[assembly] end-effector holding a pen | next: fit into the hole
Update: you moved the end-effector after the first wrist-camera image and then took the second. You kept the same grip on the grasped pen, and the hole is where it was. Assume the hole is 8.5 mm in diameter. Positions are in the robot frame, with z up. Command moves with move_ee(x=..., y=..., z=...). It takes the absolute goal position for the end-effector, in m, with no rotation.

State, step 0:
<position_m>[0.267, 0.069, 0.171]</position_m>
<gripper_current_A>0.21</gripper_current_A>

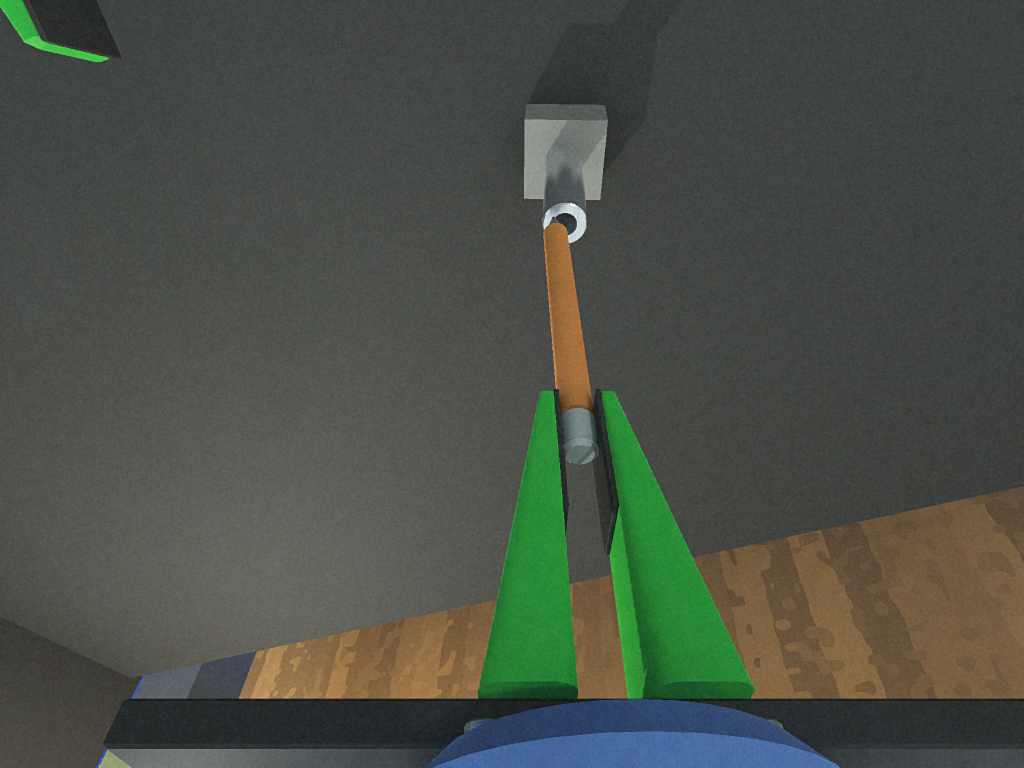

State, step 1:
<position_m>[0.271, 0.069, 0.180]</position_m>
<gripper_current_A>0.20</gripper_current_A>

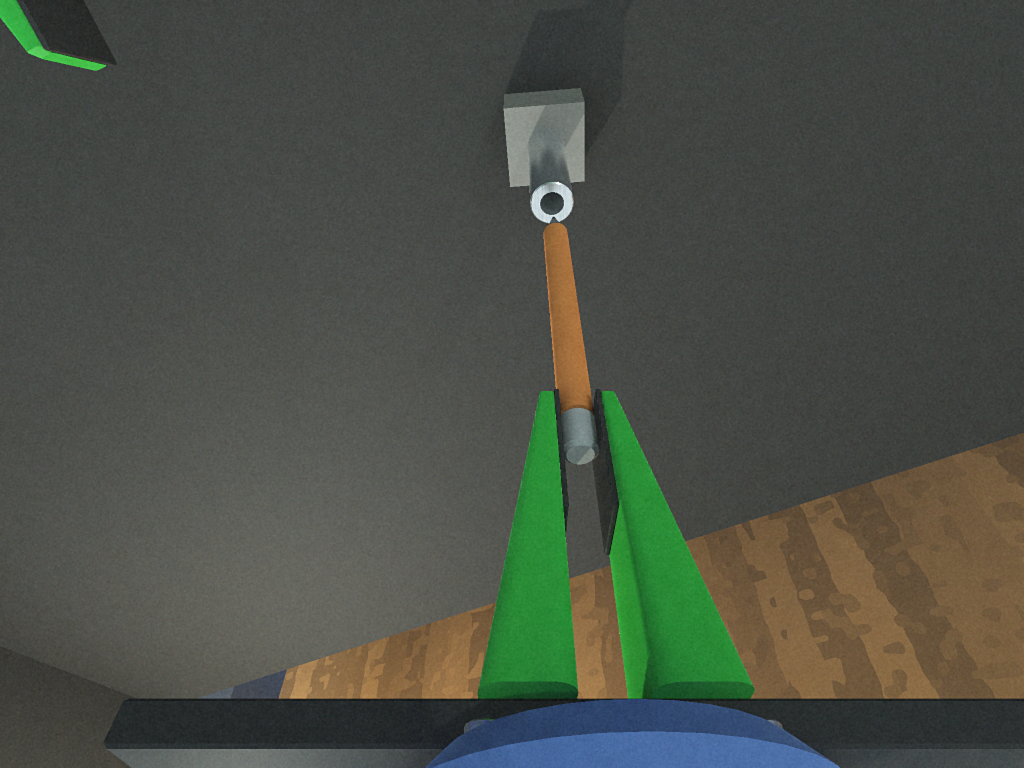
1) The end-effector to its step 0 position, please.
move_ee(x=0.267, y=0.069, z=0.171)
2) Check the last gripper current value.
0.20 A
